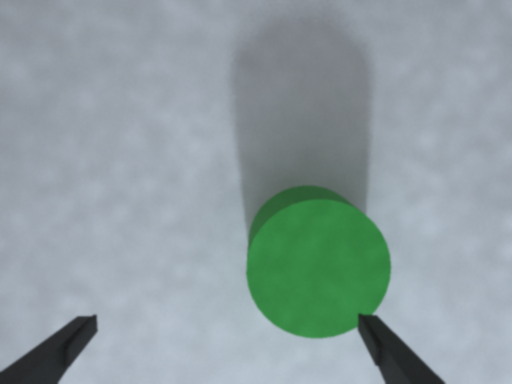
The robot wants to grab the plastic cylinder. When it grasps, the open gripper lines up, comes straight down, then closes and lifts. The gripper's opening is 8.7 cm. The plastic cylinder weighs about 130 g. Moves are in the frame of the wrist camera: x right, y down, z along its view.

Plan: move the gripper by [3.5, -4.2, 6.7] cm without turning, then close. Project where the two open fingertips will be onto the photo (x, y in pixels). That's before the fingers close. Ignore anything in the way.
[220, 195] and [395, 195]

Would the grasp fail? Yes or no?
Yes
